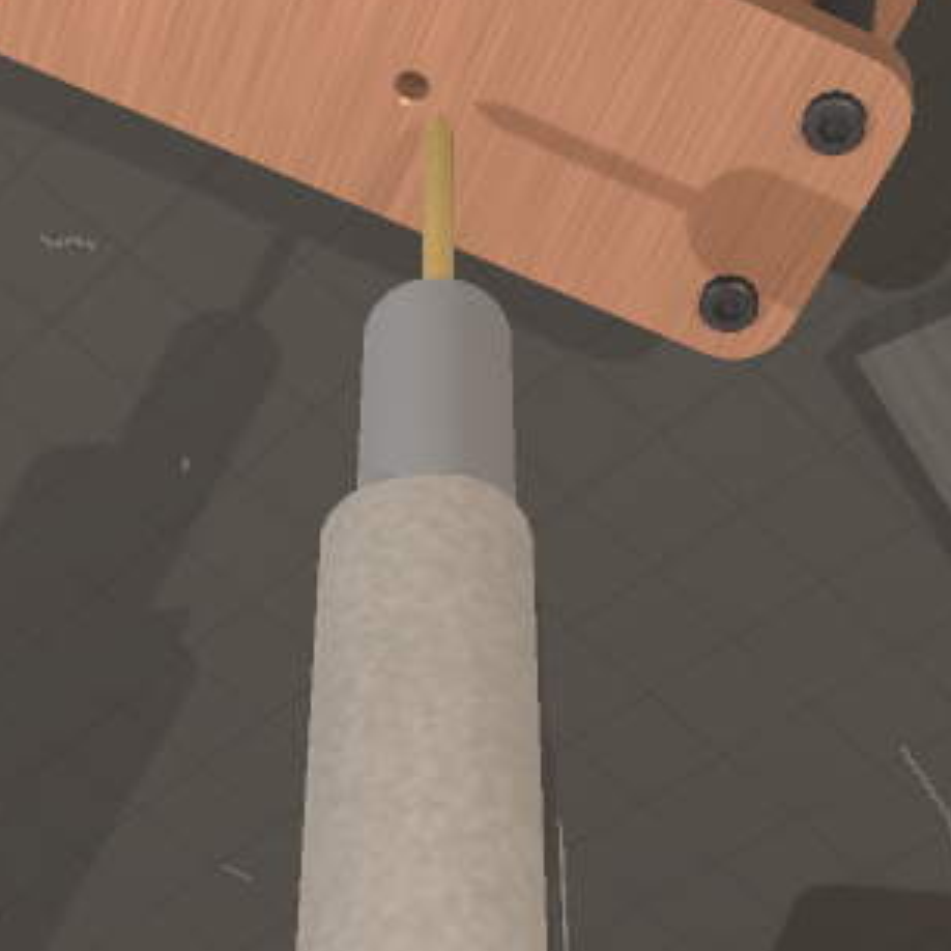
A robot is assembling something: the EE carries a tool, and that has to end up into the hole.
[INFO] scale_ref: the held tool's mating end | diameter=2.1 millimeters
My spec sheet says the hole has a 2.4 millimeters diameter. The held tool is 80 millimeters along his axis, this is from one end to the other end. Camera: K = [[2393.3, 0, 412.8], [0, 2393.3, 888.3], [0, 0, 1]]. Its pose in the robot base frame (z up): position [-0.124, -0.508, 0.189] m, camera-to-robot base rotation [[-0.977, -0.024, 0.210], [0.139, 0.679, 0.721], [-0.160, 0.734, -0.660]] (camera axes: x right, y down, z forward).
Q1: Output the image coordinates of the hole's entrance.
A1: [412, 88]
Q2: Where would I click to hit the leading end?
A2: [439, 113]
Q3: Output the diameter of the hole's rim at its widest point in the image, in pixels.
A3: 32 px
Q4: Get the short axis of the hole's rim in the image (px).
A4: 28 px
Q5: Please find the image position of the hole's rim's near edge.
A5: [416, 74]
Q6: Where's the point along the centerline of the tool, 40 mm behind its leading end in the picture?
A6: [436, 436]
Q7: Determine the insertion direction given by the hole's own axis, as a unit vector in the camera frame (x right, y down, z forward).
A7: [0.16, -0.73, 0.66]
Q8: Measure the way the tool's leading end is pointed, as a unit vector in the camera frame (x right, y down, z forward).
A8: [0.01, -0.74, 0.68]
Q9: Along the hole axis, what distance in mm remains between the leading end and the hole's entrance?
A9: 3.8 mm
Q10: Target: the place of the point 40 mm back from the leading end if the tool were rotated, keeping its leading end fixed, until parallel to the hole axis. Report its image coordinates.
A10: [344, 437]
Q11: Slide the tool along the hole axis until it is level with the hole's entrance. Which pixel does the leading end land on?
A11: [446, 87]
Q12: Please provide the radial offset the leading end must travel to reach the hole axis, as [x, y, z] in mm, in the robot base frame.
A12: [2.7, -0.1, 0.0]
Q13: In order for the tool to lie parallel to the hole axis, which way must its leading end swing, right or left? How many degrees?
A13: right, 8°
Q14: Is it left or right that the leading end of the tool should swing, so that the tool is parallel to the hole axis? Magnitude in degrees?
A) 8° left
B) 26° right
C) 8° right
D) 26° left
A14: C
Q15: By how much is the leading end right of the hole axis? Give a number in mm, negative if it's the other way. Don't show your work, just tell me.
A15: 2.5
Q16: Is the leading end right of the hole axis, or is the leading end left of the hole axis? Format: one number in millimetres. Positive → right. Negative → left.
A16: 2.5
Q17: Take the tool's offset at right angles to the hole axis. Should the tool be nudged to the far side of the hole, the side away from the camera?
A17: Yes
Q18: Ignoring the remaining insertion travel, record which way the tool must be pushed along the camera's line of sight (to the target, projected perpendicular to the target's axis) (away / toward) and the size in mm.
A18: Away, 1.0 mm
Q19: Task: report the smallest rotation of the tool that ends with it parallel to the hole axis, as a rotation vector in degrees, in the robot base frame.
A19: [1, 9, 0]
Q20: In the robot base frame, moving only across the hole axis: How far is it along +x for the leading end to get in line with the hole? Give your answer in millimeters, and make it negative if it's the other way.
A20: 2.7
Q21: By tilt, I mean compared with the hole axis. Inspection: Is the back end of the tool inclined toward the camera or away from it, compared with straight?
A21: The back end is inclined 3° toward the camera.
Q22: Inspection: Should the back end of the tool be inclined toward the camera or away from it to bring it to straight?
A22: The back end should be inclined 3° away from the camera.
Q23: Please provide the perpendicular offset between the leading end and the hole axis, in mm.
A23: 2.7 mm
